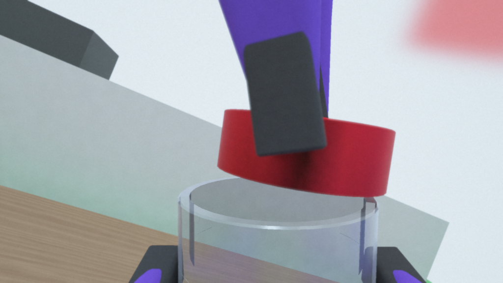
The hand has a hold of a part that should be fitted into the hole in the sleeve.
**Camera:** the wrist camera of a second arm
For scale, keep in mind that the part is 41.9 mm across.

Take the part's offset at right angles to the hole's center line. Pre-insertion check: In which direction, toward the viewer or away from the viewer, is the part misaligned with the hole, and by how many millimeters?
Away from the viewer, 2 mm
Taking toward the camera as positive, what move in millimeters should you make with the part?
2 mm
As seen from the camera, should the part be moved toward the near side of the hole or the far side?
near
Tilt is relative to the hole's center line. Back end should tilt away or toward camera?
toward
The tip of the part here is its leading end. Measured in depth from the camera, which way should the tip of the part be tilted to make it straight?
Away from the camera
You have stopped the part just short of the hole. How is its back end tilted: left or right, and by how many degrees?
Right, 7°
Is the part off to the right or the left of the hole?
It's off to the right.
